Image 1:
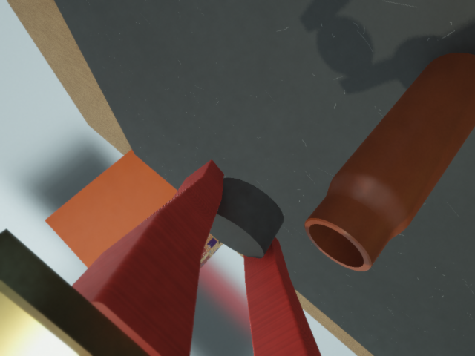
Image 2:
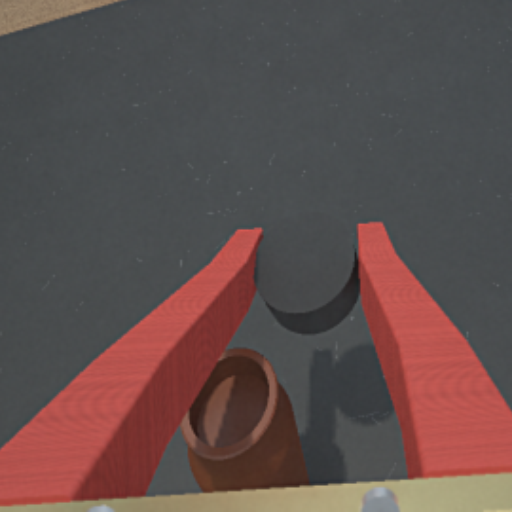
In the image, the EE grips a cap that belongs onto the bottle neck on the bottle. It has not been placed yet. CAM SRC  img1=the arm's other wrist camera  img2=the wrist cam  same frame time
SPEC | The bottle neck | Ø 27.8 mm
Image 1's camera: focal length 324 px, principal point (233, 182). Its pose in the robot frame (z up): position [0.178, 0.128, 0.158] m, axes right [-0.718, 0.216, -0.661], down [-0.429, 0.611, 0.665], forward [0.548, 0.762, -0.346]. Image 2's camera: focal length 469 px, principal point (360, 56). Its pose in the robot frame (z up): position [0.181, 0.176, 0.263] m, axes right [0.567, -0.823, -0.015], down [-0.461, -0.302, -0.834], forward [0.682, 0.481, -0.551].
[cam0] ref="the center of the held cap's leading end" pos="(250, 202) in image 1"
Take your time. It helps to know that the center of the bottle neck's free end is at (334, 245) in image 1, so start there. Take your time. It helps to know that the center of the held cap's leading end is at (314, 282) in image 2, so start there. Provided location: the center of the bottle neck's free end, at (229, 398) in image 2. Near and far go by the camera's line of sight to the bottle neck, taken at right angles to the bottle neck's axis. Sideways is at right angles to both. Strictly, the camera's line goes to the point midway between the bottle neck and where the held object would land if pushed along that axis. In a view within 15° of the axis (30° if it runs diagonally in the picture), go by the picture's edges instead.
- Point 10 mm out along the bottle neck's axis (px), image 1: (319, 266)
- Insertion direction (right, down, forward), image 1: [0.66, -0.67, 0.35]
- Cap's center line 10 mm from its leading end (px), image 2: (308, 268)
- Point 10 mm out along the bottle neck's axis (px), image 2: (223, 382)
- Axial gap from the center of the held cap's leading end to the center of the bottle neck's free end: 3 mm
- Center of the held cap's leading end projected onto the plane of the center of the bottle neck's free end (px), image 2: (314, 287)
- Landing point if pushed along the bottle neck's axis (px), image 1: (254, 198)

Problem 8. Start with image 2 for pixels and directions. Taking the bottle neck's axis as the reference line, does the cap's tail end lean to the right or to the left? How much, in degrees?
Left, 9°

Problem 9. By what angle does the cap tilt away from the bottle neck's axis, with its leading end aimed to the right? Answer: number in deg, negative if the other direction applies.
9

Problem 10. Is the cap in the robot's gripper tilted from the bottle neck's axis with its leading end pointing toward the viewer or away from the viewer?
Away

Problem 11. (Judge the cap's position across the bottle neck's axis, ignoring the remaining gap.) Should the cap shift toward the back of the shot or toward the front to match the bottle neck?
Toward the front

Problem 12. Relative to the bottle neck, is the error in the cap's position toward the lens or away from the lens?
Away from the lens
